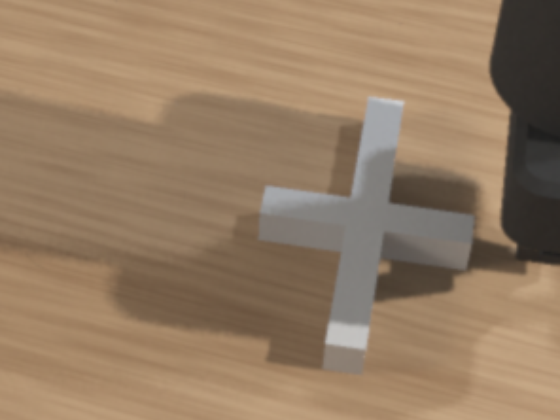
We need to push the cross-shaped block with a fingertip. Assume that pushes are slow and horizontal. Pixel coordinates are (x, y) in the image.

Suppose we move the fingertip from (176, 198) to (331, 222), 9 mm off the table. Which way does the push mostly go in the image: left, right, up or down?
right

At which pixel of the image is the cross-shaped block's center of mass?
(365, 227)

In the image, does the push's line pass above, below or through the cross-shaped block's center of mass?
Through it

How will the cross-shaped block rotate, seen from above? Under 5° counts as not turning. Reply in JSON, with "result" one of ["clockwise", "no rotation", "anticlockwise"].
{"result": "no rotation"}
